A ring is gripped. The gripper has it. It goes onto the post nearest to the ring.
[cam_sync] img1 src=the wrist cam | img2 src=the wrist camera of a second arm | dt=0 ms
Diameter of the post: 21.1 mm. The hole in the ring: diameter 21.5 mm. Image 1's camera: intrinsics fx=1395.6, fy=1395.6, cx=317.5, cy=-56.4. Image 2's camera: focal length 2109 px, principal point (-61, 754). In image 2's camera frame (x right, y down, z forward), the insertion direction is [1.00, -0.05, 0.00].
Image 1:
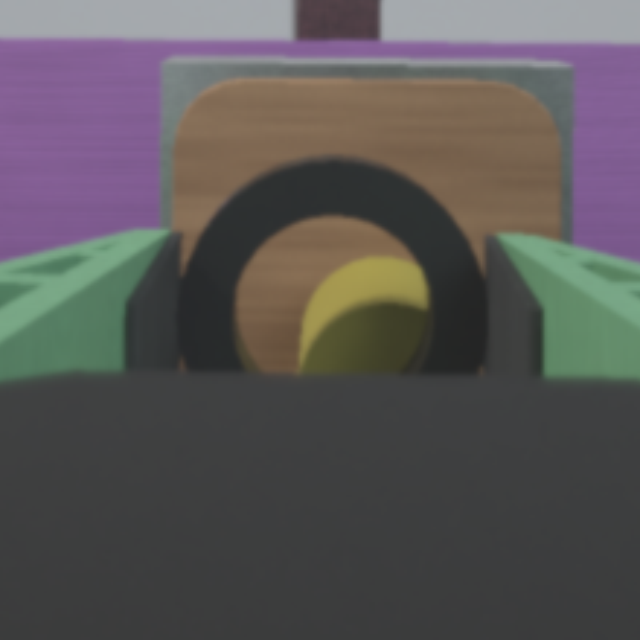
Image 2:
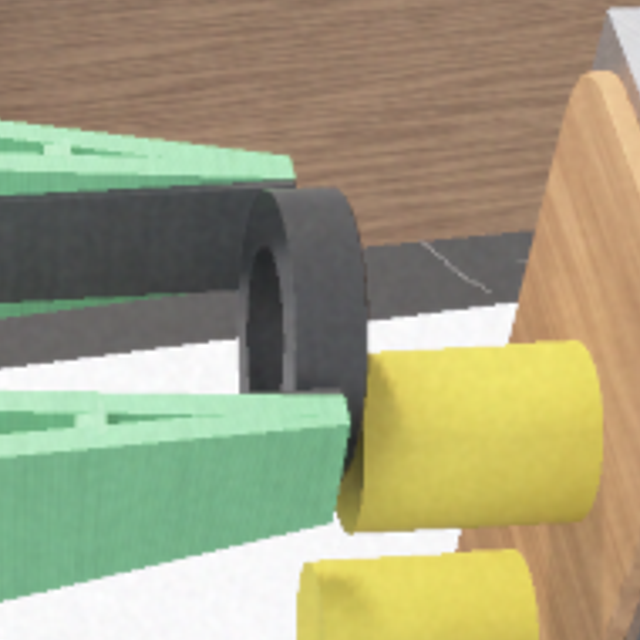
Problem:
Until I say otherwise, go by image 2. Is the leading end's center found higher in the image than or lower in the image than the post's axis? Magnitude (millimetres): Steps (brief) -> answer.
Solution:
Leading end at (333, 337), post at (345, 444)
Gap along the axis ≈ 1.6 mm
Pushed straight on, it lands at (347, 336)
Its miss has a component of 107.6 px toward the top of the picture
Scale that way ≈ 8.75 px/mm
Offset = 107.6 / 8.75 = 12.3 mm
Answer: higher, 12.3 mm
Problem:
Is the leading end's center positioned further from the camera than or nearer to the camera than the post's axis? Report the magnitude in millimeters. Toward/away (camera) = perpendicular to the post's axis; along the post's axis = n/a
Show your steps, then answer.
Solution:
Image 2: leading end at (333, 337), post at (345, 444)
Image 1: leading end at (331, 303), post at (389, 396)
Let g be the gap along the axis, d the offset away from image 2's camera, and s the offset downward in image 2
s ≈ -12.3 mm
In image 2 it looks 1.0 mm out along the axis: 0.98 g + 0.2 d = 1.0
In image 1 it looks -5.0 mm across the axis (right is positive): -0.81 d + 0.58 s = -5.0
Solving: g = 1.6 mm, d = -2.6 mm
Answer: nearer, 2.6 mm
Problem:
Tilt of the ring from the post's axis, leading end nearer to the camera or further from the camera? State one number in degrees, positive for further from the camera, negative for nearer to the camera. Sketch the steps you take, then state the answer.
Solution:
If it were straight, the ring would be seen about 79° from end-on
It's seen about 77° from end-on
Its rear end leans 79 - 77 = 2° nearer to the camera, so its leading end points further from the camera
Answer: 2
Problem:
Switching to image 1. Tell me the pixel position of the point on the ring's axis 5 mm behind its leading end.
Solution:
(332, 312)
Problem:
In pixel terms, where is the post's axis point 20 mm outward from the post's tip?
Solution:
(398, 455)
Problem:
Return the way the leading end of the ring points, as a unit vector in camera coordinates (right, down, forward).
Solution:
[-0.01, 0.06, 1.00]
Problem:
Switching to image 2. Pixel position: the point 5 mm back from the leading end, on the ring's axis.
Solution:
(290, 339)
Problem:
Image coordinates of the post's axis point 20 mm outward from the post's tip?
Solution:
(174, 453)
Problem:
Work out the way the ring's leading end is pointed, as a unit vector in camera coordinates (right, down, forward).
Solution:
[1.00, -0.05, 0.04]
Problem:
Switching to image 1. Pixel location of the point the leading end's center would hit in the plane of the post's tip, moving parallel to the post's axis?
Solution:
(331, 300)
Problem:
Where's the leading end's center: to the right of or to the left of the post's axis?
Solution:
left
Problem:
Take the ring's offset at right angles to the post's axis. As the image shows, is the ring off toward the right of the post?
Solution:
No
